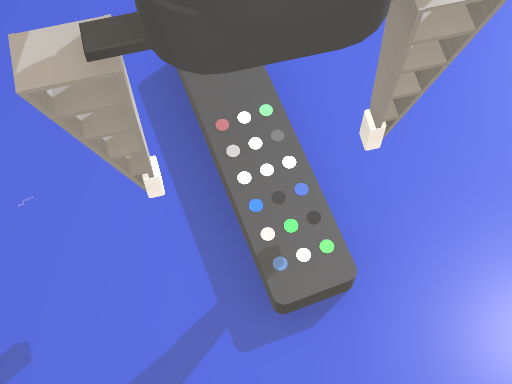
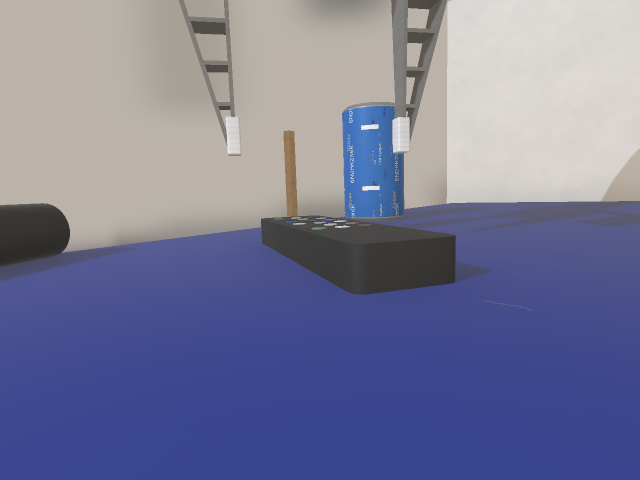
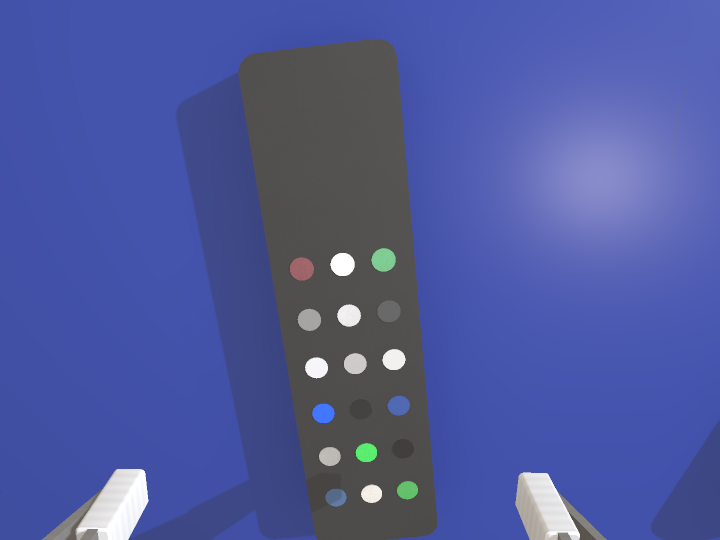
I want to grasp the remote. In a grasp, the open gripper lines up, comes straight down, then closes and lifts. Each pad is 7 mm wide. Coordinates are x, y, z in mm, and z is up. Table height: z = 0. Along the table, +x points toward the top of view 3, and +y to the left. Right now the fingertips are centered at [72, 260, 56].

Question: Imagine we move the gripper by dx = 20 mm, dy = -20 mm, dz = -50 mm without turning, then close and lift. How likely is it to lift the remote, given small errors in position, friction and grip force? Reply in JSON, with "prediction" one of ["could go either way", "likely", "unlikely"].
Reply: {"prediction": "likely"}
